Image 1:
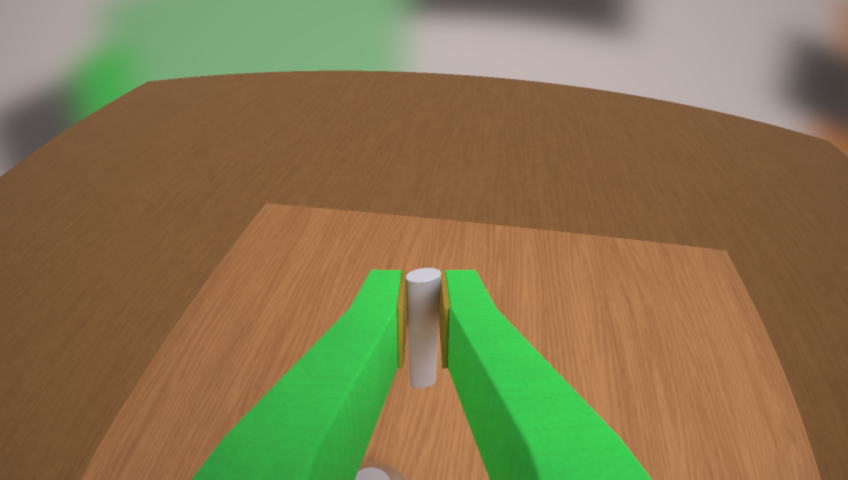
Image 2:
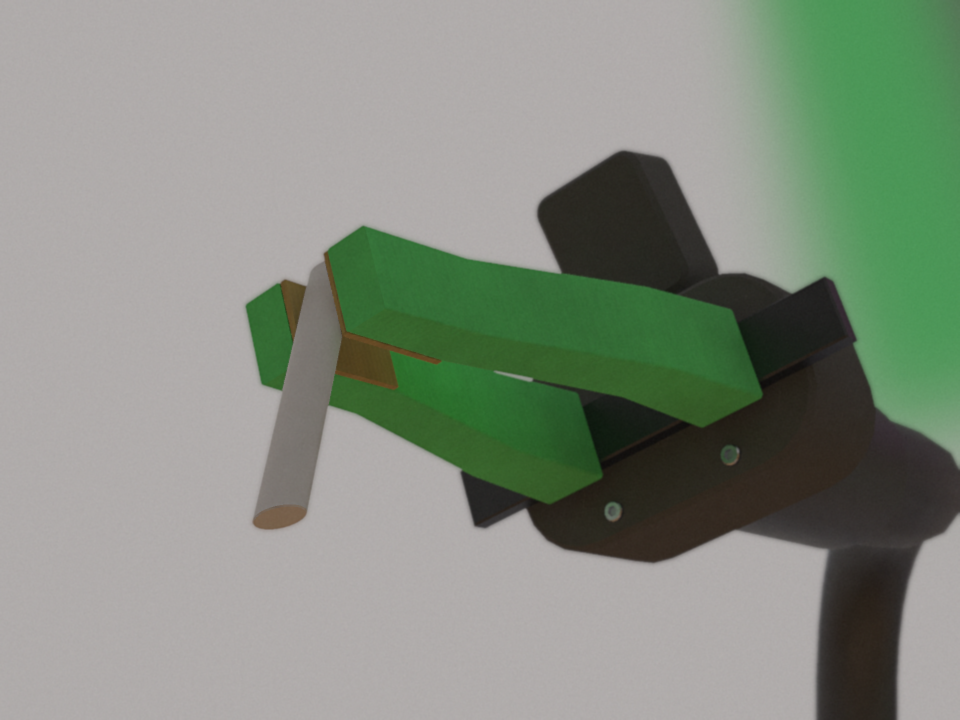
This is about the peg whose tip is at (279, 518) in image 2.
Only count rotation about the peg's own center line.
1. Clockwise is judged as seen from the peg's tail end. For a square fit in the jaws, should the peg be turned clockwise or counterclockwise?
clockwise
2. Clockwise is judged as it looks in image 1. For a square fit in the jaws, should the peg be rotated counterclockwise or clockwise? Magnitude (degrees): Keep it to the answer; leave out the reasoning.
clockwise, 12°
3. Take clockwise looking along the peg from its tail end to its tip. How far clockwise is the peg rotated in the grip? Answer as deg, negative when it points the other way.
-12
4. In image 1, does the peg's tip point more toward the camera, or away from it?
away
